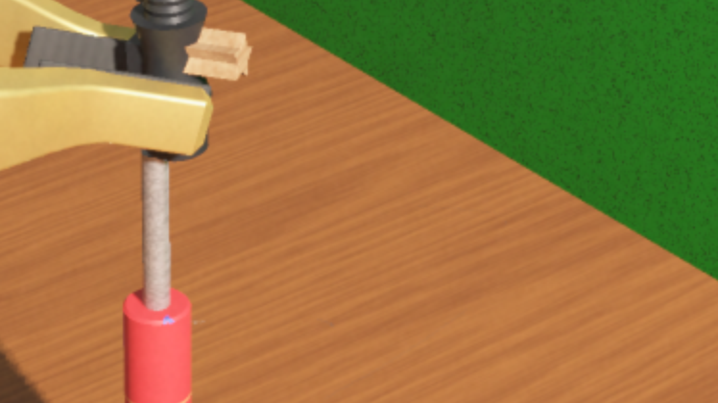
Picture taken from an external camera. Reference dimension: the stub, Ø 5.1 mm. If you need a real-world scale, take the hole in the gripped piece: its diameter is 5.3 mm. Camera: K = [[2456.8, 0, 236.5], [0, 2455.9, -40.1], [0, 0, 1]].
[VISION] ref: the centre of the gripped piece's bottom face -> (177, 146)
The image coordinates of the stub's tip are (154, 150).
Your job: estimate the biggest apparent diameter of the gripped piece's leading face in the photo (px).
63
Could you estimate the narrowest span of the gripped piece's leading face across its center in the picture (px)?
31
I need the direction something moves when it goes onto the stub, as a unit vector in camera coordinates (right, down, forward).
[0.00, 0.90, 0.43]
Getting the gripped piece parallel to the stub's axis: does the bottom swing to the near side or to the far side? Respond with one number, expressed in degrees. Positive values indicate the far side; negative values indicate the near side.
0
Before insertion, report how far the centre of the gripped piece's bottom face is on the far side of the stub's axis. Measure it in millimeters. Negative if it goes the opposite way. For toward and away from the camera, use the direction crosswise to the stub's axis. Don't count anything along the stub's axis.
0.7
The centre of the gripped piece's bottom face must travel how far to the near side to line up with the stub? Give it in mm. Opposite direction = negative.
0.7
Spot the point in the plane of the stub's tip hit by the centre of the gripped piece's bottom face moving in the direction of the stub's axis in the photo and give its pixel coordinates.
(177, 148)
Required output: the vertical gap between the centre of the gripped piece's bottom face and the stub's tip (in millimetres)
0.4
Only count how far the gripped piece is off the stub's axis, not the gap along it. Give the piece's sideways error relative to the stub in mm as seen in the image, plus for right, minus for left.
+4.2 mm
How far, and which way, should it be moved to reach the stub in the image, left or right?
4.2 mm left
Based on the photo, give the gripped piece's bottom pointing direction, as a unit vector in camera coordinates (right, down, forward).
[0.05, 0.90, 0.43]
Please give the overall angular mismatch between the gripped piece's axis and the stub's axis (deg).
3
